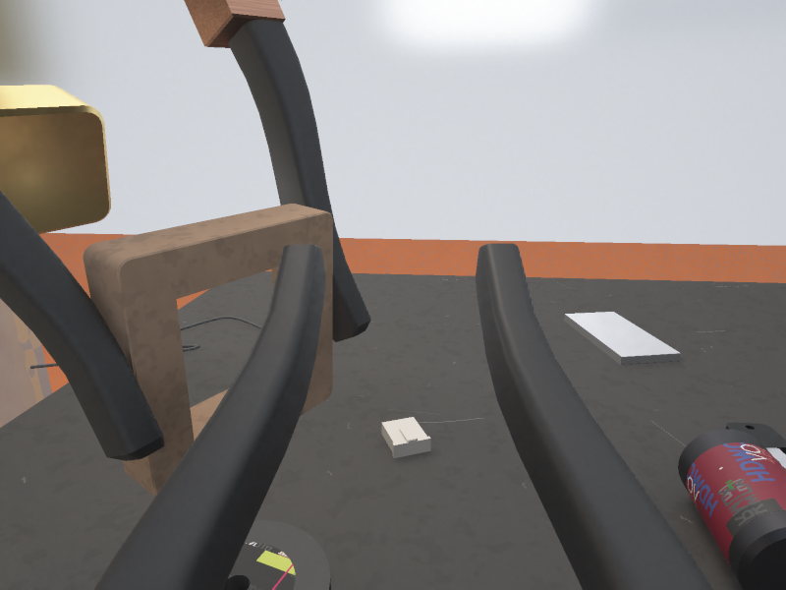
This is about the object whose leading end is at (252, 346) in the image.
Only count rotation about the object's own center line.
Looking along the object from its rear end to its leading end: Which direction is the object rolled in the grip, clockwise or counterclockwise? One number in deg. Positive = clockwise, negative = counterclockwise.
-1.8

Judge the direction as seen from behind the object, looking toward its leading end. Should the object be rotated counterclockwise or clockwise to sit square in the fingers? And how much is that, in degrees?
1.8 degrees clockwise

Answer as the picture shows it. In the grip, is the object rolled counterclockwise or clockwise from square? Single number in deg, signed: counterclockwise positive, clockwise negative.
-1.8
